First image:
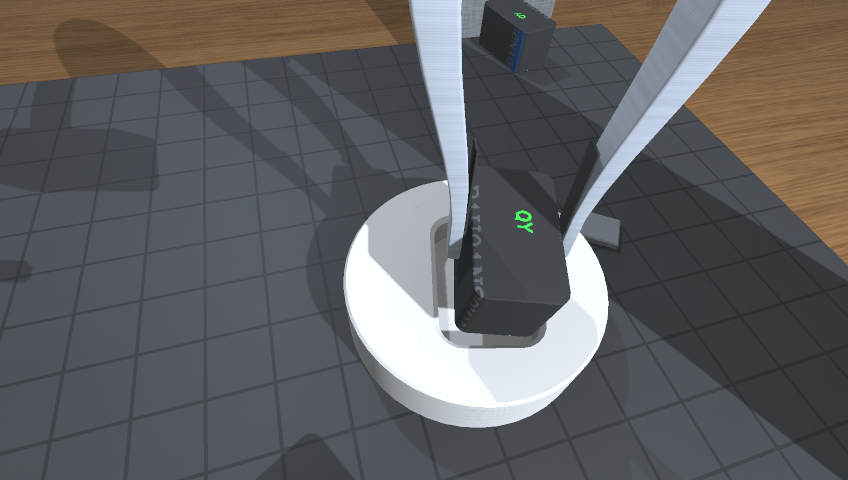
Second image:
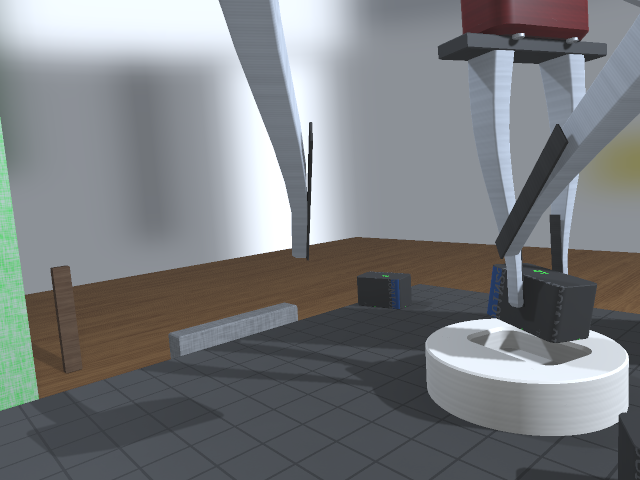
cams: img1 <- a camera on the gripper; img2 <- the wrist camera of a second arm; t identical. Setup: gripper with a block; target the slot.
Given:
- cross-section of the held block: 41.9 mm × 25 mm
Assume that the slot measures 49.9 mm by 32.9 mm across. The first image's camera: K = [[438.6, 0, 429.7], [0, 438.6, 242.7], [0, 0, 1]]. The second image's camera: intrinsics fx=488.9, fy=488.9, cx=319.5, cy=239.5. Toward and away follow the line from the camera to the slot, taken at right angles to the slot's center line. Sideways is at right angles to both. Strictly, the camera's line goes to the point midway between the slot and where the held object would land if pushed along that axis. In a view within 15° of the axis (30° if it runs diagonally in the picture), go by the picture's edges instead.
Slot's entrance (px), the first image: [484, 274]
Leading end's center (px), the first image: [492, 271]
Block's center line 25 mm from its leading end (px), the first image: [517, 229]
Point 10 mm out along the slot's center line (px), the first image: [489, 258]
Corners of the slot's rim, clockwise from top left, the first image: [433, 218], [520, 219], [545, 342], [440, 343]
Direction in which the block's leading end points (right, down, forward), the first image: [-0.14, 0.50, 0.85]
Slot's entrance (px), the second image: [525, 343]
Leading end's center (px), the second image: [534, 324]
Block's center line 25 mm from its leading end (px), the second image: [542, 274]
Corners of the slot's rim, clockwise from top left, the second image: [463, 337], [509, 325], [595, 350], [546, 366]
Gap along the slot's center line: 10.7 mm
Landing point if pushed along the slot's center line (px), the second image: [535, 346]
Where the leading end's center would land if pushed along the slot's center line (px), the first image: [486, 288]
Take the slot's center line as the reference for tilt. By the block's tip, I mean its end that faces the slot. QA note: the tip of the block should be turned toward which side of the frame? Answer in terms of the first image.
Right
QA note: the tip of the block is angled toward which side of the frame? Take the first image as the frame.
Left
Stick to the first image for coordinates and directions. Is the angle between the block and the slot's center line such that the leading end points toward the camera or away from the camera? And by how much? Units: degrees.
Away, 4°
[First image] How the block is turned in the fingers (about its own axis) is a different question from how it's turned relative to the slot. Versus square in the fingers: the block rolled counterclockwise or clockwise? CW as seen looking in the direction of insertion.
Clockwise
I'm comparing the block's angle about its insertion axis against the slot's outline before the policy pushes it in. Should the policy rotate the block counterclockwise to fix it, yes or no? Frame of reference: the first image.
Yes.
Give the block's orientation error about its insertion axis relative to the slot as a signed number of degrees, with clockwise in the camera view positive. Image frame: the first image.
3°
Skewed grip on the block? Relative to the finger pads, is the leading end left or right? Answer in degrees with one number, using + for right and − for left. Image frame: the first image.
-6
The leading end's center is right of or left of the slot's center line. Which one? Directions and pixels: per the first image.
Right
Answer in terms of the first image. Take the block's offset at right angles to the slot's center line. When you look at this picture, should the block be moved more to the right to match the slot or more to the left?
left
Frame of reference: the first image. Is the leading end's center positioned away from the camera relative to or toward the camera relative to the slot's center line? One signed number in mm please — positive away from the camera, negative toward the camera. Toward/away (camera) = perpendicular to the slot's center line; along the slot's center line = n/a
-5.0
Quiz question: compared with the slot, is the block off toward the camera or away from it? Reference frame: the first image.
Toward it
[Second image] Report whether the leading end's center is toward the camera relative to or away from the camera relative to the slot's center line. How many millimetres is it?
Toward, 3.4 mm
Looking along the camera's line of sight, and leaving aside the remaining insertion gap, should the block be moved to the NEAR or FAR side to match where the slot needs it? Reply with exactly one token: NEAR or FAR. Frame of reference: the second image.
FAR
